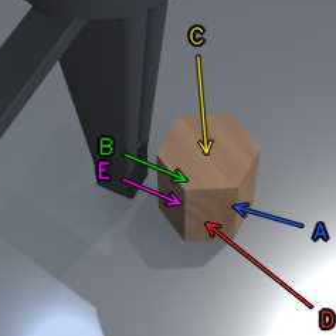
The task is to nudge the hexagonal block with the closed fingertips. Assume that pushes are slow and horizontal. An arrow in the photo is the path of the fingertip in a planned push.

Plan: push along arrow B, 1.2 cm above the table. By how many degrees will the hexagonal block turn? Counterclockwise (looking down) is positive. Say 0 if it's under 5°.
0
